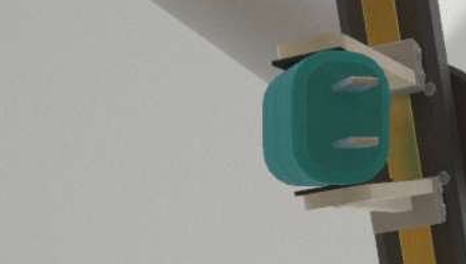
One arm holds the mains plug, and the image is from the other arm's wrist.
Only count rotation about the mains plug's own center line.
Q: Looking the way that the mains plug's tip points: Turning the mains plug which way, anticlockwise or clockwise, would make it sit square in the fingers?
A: Clockwise
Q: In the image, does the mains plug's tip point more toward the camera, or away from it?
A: Toward
